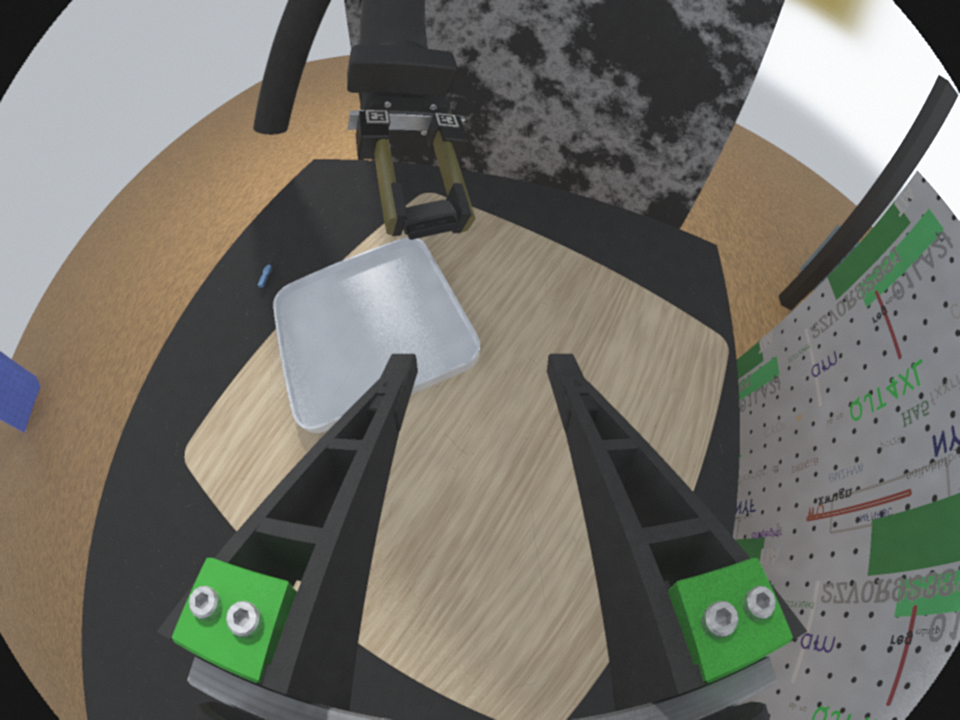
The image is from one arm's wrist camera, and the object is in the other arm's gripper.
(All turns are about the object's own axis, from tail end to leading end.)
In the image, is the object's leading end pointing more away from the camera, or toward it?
Toward
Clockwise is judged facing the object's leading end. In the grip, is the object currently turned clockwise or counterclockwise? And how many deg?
15.7° counterclockwise
